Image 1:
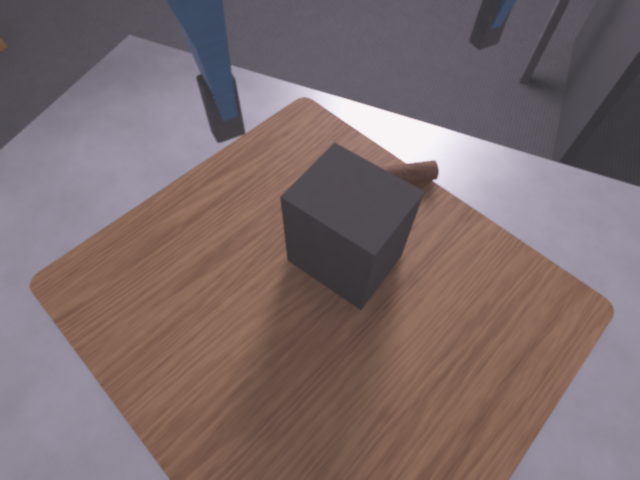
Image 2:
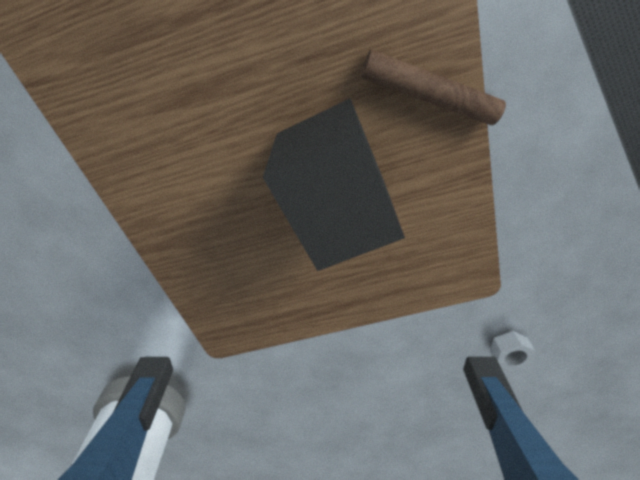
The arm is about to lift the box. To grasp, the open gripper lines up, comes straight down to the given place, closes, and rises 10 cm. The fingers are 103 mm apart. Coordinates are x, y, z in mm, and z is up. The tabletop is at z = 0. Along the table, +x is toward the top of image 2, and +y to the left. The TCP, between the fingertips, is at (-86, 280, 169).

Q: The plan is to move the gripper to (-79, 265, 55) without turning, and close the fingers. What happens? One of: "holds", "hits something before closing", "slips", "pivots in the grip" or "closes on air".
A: holds
